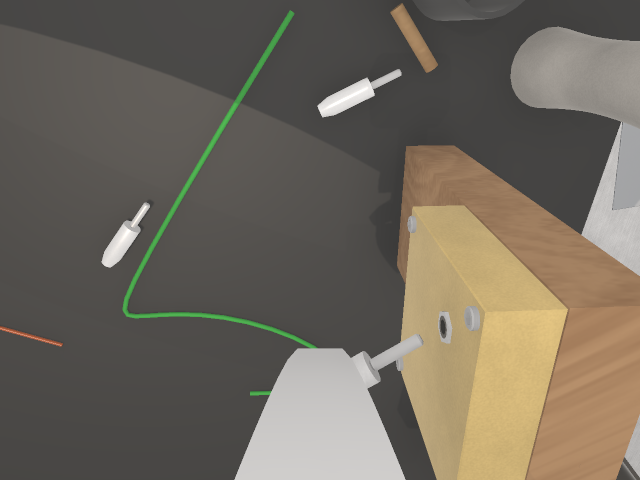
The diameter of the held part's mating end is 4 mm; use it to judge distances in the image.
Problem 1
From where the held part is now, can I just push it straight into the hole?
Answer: Not yet. Tilt the held part's back end 27 degrees up in the image and 21 degrees toward the camera, pivoting on its tip. Move the held part 3.3 mm up in the image and 2.9 mm away from the camera. Then guide it straight in.
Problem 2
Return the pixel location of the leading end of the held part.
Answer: (421, 338)
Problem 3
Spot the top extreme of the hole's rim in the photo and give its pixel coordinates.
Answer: (442, 319)
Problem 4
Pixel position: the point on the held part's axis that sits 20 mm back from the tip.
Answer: (366, 369)
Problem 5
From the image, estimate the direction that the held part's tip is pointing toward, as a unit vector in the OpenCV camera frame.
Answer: [0.83, -0.52, -0.17]
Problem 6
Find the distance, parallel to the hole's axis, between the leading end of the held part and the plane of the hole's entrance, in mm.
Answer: 8.1 mm
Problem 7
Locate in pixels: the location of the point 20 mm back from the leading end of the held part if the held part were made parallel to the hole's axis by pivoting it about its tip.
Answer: (357, 340)
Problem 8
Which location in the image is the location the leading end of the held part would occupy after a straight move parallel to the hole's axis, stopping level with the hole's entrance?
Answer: (446, 337)
